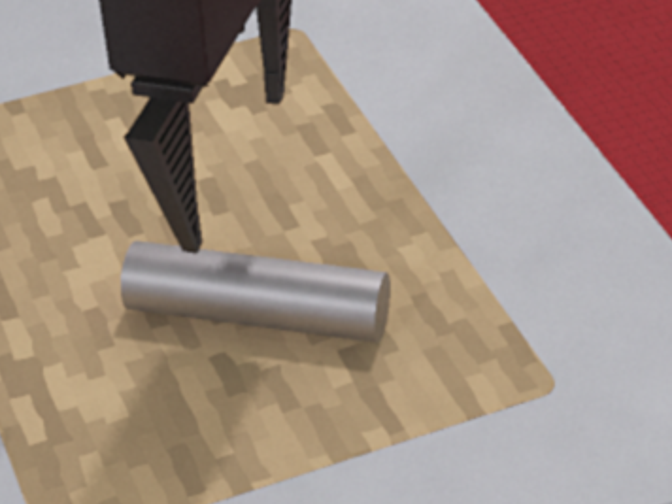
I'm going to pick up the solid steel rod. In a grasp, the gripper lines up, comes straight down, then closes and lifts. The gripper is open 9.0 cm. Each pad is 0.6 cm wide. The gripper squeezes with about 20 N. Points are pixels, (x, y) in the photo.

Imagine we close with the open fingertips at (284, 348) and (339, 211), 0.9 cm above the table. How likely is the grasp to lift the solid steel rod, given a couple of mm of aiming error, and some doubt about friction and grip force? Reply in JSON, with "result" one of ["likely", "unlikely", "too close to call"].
{"result": "likely"}
